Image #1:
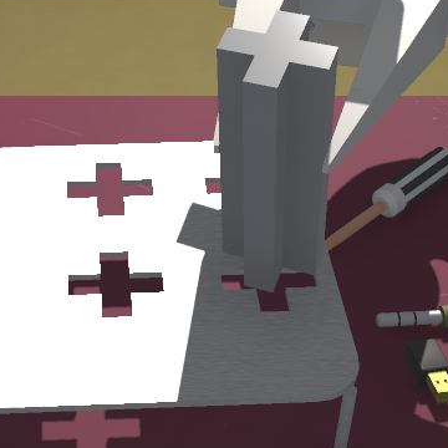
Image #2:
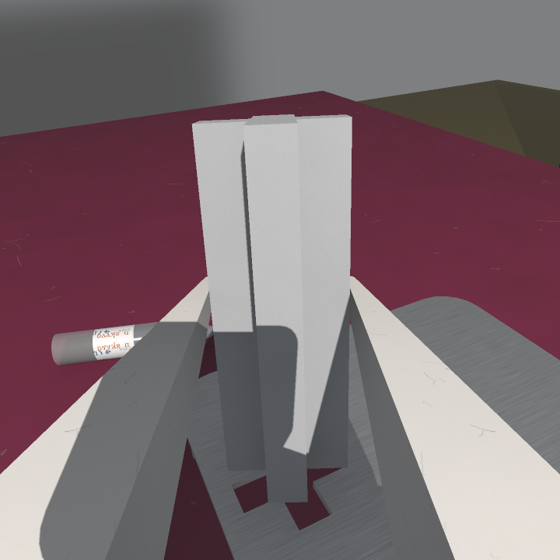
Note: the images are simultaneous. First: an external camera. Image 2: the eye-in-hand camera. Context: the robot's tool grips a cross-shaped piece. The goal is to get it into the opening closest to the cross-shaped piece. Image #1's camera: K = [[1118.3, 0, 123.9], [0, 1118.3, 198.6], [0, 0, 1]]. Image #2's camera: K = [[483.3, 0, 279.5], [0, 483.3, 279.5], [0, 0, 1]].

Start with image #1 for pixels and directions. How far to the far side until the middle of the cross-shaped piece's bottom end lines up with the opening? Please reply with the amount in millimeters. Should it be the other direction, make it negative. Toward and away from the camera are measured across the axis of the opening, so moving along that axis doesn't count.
-1.8
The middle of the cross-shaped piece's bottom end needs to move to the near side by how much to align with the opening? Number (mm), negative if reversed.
1.8
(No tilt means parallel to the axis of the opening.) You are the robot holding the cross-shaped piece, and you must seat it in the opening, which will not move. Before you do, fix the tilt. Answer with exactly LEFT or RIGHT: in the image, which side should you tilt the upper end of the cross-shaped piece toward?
RIGHT
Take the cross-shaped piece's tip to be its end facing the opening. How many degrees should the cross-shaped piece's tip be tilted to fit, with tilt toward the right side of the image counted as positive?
-3.1°
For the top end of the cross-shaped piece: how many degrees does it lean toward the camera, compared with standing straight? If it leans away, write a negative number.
+9.2°
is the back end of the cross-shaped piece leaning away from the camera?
no
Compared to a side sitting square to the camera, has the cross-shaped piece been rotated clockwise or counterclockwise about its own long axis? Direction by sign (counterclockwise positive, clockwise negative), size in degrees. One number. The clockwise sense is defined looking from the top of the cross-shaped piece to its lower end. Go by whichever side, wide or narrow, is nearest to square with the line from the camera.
-15.8
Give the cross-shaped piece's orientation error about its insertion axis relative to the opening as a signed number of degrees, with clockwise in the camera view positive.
24.9°
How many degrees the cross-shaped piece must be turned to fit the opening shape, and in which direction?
24.9° counterclockwise
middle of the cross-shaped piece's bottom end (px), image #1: (272, 253)
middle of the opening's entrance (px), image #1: (268, 278)
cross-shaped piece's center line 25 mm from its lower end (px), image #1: (273, 213)
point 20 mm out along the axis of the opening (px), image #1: (272, 242)
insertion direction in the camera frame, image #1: [0.00, 0.78, 0.62]
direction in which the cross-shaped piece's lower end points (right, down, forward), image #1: [0.08, 0.68, 0.73]
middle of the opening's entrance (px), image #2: (289, 475)
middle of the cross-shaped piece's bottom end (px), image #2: (287, 456)
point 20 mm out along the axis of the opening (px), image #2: (286, 437)
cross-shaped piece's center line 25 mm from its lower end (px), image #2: (284, 396)
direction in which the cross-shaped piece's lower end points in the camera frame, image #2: [0.04, 0.93, 0.37]
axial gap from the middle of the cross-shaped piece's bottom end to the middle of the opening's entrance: 12.8 mm
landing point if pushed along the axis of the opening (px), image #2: (289, 479)
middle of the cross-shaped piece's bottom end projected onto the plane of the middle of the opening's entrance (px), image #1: (270, 275)
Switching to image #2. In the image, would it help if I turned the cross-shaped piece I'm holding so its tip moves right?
Yes
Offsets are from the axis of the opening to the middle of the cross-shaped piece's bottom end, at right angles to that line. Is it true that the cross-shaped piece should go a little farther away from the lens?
Yes
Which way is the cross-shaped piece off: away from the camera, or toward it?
toward
